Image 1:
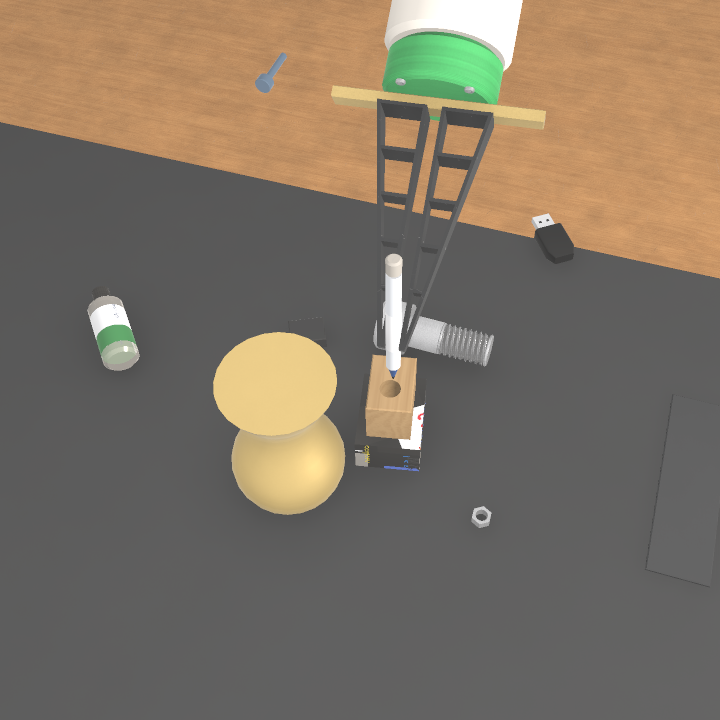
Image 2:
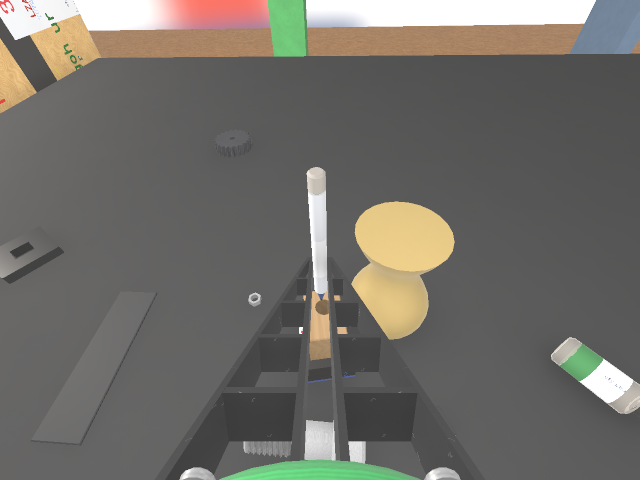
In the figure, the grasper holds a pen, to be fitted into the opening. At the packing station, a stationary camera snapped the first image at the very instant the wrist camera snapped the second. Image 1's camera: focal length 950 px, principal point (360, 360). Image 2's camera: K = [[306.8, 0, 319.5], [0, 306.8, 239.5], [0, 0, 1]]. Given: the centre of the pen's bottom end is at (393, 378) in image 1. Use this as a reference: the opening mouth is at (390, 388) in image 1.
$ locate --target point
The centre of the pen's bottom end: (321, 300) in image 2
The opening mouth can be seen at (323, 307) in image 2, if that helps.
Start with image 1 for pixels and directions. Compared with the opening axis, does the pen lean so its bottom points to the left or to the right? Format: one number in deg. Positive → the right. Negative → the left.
0
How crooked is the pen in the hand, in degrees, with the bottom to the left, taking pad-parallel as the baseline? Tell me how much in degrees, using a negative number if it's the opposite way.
1
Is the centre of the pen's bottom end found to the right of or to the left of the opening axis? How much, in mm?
1.5 mm right
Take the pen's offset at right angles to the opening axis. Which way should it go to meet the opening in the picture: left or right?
Left
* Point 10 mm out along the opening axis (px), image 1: (390, 378)
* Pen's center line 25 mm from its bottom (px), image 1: (393, 350)
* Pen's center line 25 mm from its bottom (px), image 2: (320, 276)
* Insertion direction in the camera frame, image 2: [0.03, 0.69, 0.73]
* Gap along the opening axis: 9.3 mm
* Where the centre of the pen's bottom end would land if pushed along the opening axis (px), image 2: (321, 308)
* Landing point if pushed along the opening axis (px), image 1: (393, 388)
